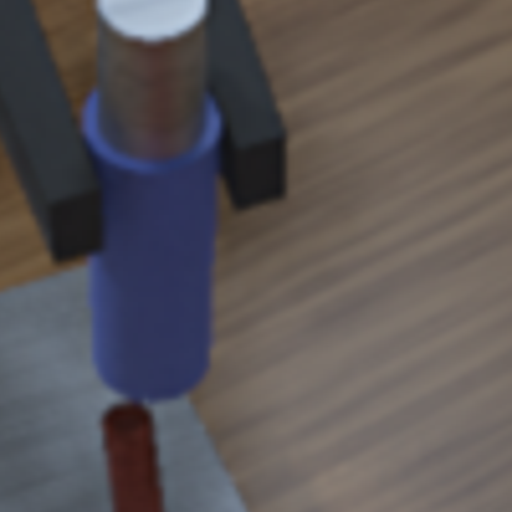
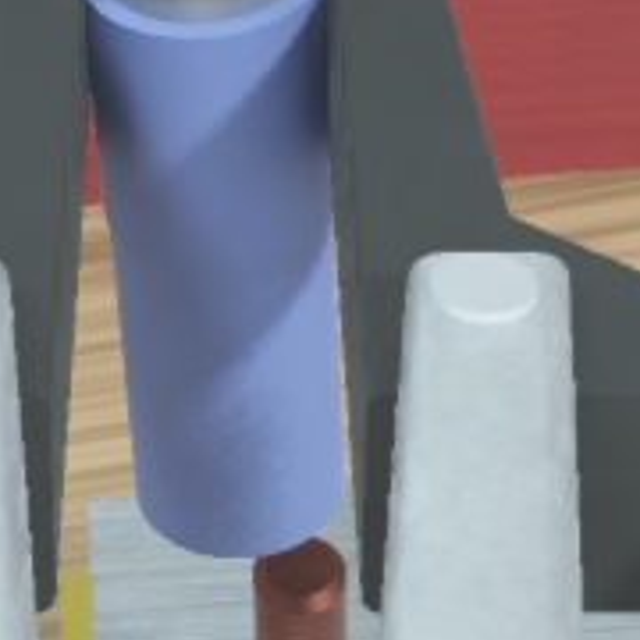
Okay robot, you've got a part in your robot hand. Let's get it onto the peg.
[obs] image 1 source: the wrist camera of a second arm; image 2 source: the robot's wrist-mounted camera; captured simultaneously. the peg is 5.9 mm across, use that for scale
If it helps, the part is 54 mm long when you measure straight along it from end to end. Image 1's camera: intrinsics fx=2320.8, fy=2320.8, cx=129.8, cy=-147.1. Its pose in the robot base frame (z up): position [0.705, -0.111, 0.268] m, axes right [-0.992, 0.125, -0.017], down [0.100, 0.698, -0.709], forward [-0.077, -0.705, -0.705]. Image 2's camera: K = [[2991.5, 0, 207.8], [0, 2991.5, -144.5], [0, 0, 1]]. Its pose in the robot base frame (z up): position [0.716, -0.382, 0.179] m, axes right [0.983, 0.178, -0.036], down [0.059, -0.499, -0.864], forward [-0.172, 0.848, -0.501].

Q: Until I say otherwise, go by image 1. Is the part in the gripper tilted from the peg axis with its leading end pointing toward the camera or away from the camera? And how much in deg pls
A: Away, 9°

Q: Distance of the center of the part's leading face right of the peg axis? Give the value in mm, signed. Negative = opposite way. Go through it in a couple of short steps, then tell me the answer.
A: Leading end at [151, 354], peg at [126, 416]
Gap along the axis ≈ 8.2 mm
Pushed straight on, it lands at [157, 408]
Its miss has a component of 32.0 px right
Scale that way ≈ 9.23 px/mm
Offset = 32.0 / 9.23 = 3.5 mm
=> 3.5

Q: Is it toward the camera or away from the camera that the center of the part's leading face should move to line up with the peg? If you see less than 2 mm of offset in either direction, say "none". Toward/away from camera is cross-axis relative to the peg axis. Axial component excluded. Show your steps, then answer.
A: Image 1: leading end at [151, 354], peg at [126, 416]
Image 2: leading end at [240, 485], peg at [299, 567]
Let g be the gap along the axis, d the offset away from image 1's camera, and s the offset to the right in image 1
s ≈ 3.5 mm
In image 1 it looks 6.0 mm out along the axis: 0.68 g + 0.73 d - 0.01 s = 6.0
In image 2 it looks 4.8 mm out along the axis: 0.57 g - 0.81 d + 0.15 s = 4.8
Solving: g = 8.3 mm, d = 0.6 mm
=> none

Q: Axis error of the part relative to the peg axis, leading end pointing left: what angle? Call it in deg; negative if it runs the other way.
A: 4
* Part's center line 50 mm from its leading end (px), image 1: [151, 32]
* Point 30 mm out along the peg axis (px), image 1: [100, 209]
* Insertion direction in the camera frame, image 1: [0.09, 0.83, 0.55]
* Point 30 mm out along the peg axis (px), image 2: [297, 250]
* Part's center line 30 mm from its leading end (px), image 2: [211, 85]
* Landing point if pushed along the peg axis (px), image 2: [243, 565]

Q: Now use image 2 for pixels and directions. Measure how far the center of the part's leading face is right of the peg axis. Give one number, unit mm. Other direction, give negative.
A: -3.5

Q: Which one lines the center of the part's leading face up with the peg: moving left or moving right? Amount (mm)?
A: Right, 3.5 mm
